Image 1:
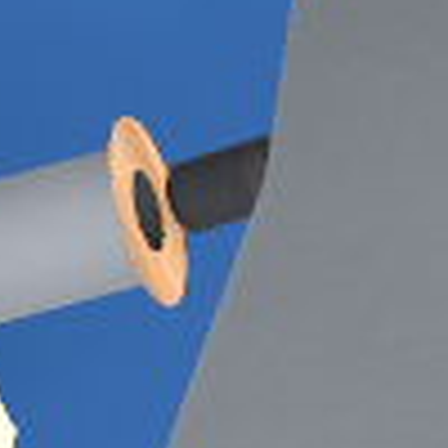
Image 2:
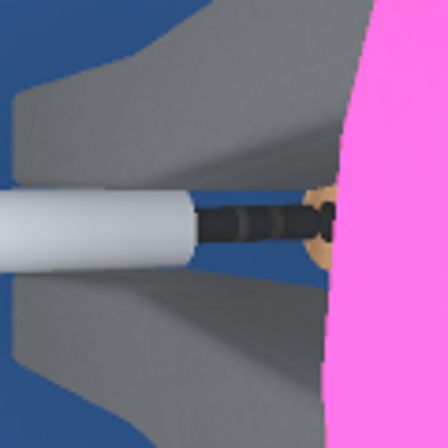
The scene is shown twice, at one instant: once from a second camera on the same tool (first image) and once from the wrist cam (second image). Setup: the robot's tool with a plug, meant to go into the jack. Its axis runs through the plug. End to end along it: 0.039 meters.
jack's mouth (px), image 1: (147, 210)
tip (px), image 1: (175, 202)
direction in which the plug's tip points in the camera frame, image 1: [-0.93, 0.31, 0.17]
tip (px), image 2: (314, 221)
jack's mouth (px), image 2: (328, 221)
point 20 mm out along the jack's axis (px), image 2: (135, 223)
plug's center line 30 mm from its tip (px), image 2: (16, 231)
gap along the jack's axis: 1 mm
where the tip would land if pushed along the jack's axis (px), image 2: (328, 221)
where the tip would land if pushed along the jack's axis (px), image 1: (147, 209)
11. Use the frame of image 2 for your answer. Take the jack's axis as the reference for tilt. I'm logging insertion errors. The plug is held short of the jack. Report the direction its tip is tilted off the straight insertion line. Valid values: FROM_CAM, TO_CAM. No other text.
TO_CAM
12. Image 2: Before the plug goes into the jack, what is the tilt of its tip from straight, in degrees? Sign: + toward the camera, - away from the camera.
+2°
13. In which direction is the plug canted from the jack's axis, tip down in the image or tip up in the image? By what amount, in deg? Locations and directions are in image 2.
up, 1°
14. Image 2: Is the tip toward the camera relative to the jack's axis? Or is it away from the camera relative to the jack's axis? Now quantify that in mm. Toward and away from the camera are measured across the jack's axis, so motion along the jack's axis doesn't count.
0 mm
